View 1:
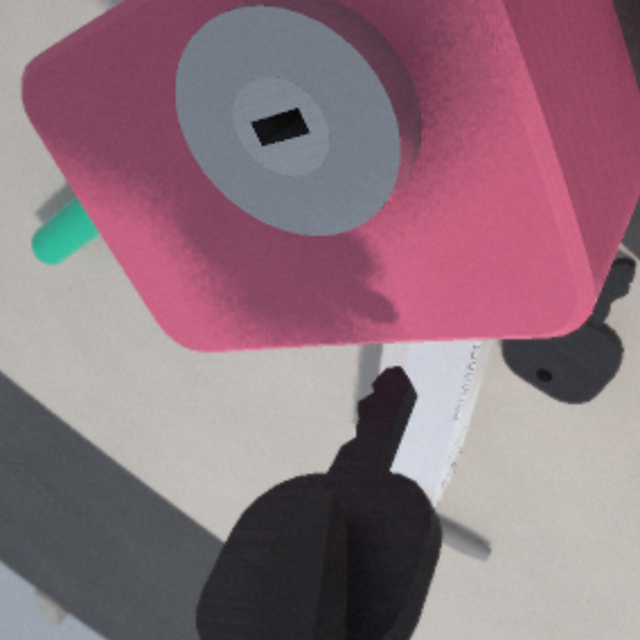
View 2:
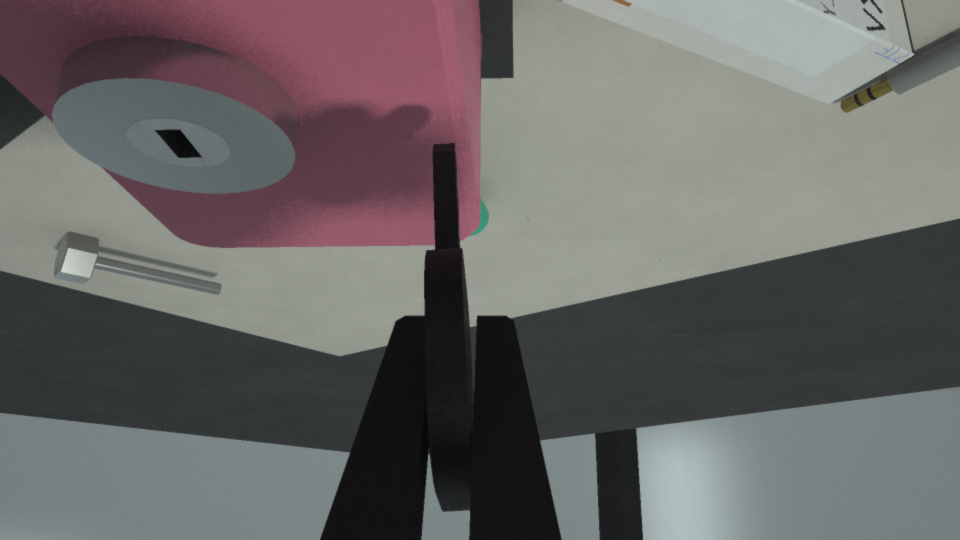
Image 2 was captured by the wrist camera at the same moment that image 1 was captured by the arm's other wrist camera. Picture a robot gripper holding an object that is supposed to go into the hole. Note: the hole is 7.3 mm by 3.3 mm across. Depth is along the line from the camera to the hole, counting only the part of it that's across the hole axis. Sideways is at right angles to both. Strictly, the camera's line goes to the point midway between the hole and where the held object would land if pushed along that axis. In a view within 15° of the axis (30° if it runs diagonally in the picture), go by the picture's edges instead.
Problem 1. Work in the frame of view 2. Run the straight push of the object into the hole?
Not yet. Tilt the object's tail end 9° away from the viewer, pivoting on its tip. Shift the object 32.8 mm to the left and 11.5 mm away from the viewer. Then slide it straight in.
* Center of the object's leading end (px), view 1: (397, 374)
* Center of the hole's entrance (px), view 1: (280, 127)
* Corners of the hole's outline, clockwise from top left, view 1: (250, 122), (298, 107), (311, 133), (262, 146)
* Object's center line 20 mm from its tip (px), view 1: (348, 494)
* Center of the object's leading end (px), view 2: (444, 148)
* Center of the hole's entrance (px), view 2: (179, 143)
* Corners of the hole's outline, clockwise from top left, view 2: (154, 129), (180, 129), (202, 157), (178, 157)
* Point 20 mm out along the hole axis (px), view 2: (155, 289)
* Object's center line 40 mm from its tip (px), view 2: (456, 468)
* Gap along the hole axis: 2.1 mm
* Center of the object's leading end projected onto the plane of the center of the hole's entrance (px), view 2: (445, 133)
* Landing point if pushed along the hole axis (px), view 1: (404, 363)
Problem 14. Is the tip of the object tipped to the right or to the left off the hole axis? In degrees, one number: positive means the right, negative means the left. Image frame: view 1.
-7
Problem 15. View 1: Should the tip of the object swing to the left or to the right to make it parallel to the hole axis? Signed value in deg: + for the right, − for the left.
7
